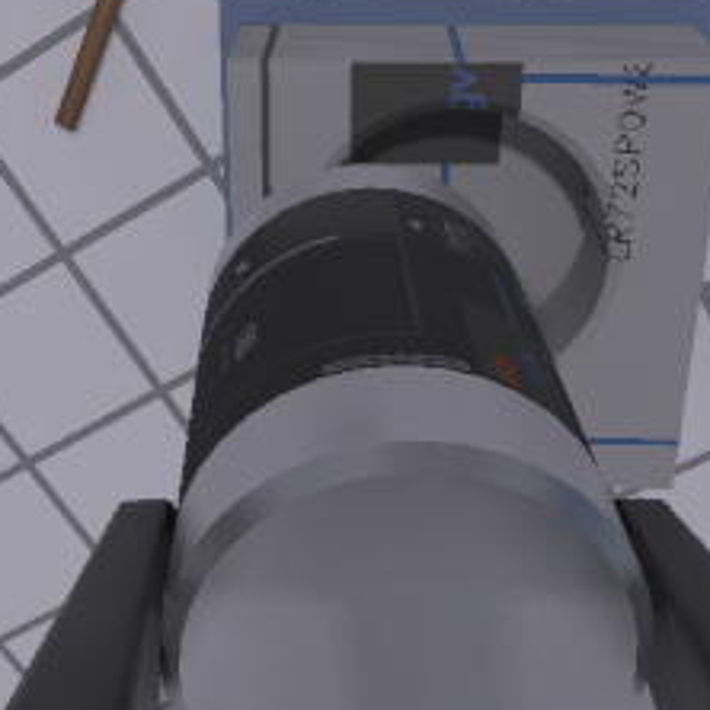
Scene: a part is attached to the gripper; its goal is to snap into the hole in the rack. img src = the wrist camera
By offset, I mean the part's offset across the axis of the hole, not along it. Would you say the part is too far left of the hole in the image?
Yes
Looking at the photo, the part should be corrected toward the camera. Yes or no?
No
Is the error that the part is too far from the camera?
No
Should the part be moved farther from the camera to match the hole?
Yes
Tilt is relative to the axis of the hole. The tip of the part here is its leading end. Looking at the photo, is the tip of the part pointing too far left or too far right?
It's pointing too far left.
